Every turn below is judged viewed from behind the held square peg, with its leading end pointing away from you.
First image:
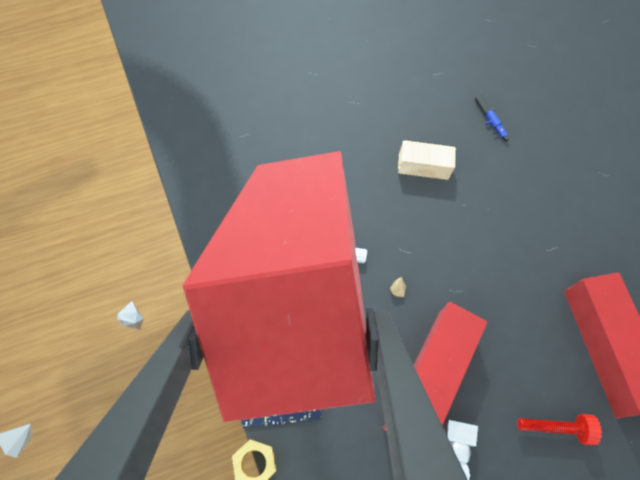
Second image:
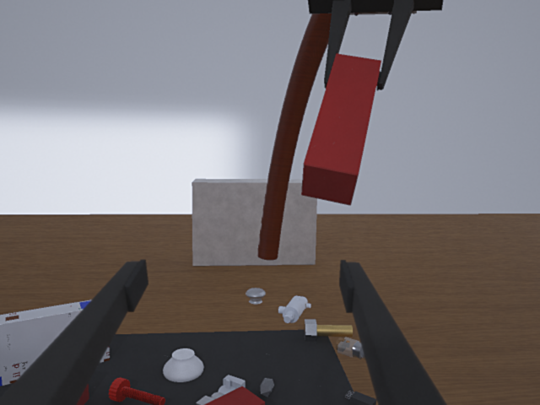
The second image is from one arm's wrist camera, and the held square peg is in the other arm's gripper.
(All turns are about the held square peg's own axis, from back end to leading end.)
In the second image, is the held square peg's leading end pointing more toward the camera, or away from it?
Toward
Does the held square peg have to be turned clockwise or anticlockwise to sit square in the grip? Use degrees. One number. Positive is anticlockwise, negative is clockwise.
-10
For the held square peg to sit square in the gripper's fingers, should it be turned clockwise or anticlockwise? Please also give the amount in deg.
Clockwise, 10 degrees
